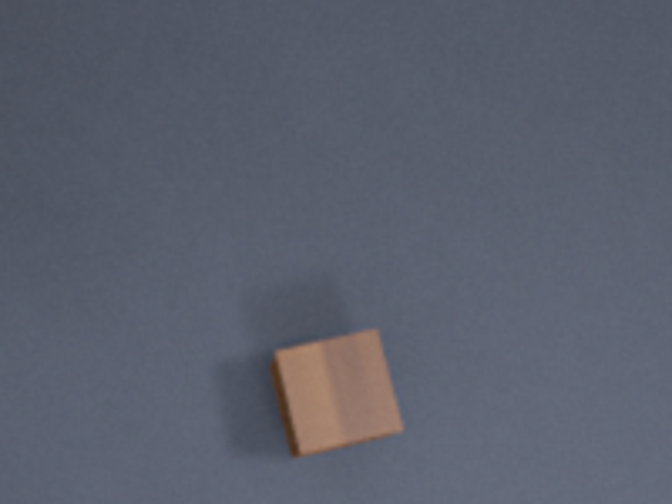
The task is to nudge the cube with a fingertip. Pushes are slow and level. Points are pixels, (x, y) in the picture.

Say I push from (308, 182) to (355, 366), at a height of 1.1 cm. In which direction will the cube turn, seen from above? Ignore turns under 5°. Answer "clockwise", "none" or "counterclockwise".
clockwise
